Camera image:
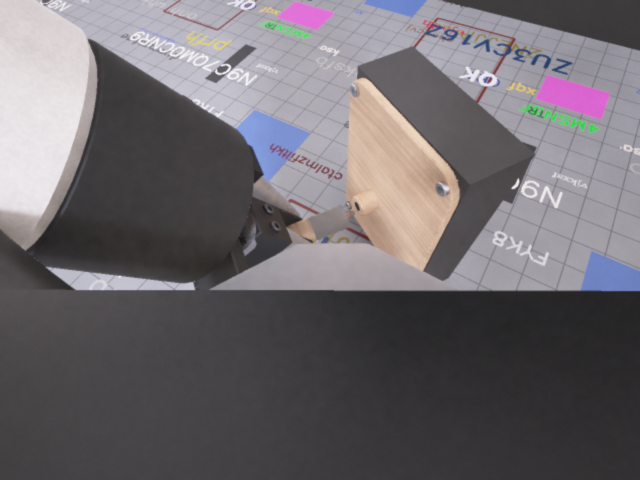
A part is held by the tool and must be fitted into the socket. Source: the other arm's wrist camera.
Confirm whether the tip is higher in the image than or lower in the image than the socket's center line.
Lower

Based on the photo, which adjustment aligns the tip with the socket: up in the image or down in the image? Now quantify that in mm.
2.1 mm up

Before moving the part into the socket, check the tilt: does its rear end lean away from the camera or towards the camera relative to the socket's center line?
Away

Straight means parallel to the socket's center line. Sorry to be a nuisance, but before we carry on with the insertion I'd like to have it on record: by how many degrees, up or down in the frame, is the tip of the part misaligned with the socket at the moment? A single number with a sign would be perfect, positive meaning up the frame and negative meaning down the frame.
-2.2°

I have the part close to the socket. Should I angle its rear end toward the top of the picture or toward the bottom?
Bottom

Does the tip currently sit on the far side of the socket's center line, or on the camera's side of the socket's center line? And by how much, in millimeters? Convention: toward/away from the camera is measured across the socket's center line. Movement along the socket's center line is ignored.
3.3 mm to the far side

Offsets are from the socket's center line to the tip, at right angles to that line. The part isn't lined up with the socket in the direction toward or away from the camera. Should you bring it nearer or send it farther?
Nearer

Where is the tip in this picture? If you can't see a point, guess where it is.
[354, 212]

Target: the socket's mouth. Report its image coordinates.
[357, 206]

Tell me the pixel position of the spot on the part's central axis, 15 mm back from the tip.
[327, 223]

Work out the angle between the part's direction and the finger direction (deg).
61.2

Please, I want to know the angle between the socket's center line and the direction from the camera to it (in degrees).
70.8

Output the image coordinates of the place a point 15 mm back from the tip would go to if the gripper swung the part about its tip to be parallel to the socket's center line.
[328, 224]

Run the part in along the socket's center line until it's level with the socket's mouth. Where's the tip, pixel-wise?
[356, 211]
